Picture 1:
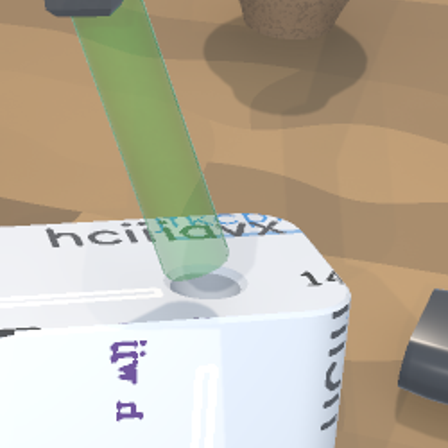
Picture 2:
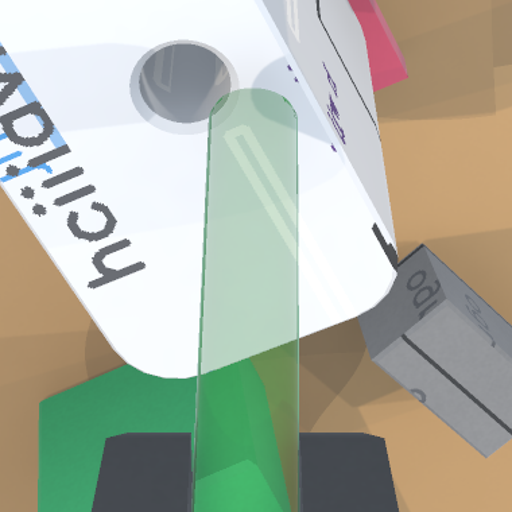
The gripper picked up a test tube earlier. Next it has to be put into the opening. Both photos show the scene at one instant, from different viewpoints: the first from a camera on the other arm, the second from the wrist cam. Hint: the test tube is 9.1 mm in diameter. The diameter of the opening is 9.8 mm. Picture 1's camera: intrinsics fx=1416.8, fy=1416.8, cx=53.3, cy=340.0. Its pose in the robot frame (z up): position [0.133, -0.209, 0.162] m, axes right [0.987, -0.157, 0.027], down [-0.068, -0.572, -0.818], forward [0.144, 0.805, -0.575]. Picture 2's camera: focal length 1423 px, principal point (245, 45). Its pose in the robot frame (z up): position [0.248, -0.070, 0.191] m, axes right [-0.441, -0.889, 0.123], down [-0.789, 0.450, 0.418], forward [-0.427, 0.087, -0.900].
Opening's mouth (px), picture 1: (205, 281)
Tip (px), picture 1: (198, 267)
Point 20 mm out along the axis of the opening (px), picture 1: (213, 143)
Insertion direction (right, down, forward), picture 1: [0.00, 0.89, 0.46]
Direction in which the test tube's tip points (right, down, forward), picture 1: [0.35, 0.88, 0.31]
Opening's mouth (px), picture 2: (184, 88)
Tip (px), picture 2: (253, 112)
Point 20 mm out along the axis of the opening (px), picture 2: (175, 195)
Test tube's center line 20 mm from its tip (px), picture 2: (250, 283)
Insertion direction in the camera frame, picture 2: [0.00, -0.48, 0.88]
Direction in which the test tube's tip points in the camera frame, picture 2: [0.02, -0.77, 0.64]
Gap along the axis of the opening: 5 mm
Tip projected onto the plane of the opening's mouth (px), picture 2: (253, 86)
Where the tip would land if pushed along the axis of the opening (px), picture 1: (196, 303)
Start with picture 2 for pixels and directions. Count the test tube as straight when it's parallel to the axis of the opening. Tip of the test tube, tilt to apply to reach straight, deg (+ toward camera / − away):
-22°
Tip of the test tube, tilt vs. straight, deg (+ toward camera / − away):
22°
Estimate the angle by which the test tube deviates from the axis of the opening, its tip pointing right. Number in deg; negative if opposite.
0
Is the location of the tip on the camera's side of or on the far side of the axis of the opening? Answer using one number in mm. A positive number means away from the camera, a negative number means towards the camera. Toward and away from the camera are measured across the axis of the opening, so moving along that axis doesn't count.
-1
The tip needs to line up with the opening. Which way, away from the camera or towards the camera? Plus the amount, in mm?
1 mm away
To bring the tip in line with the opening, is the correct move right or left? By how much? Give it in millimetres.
7 mm left
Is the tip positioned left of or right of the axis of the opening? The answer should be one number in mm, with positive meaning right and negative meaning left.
7
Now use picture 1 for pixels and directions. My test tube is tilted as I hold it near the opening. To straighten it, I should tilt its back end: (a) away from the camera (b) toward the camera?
b
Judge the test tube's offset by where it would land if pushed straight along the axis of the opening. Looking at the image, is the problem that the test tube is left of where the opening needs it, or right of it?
It's left of it.
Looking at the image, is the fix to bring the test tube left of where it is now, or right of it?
The fix is to bring it right.
